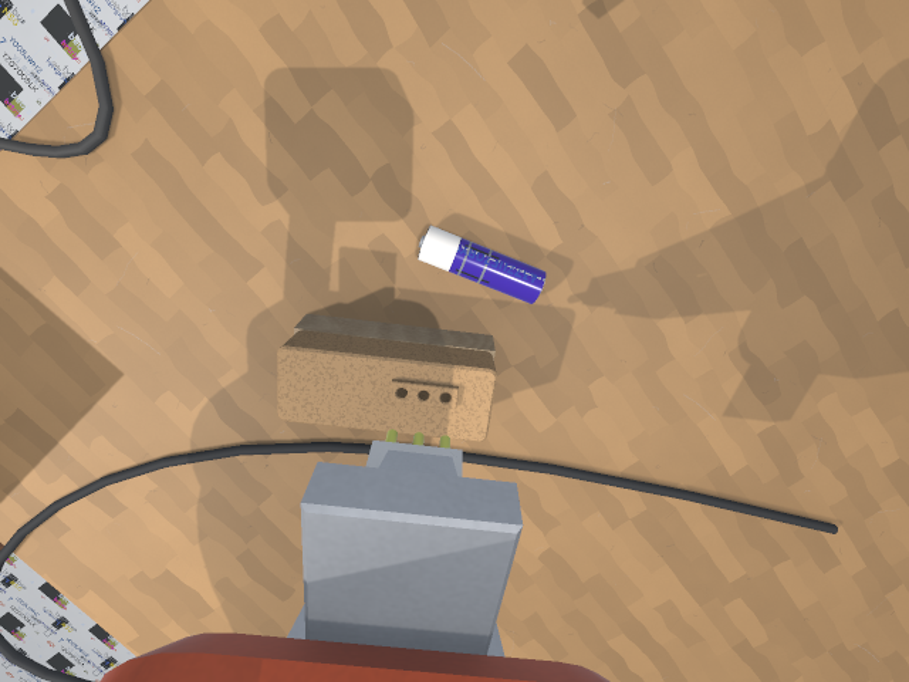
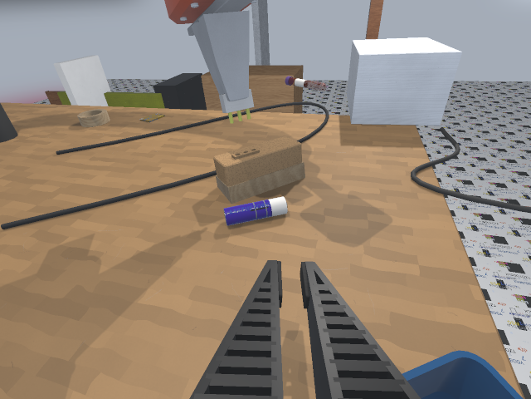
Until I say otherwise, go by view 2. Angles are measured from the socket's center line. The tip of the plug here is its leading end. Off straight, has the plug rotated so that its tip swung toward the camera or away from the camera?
Toward the camera
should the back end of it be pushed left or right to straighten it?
right
